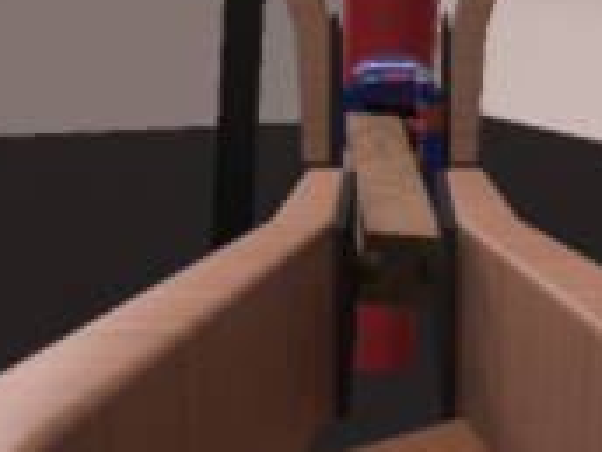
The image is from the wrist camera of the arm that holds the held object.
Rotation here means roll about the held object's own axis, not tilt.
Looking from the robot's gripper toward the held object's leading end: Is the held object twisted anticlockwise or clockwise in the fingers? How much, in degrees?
6° clockwise
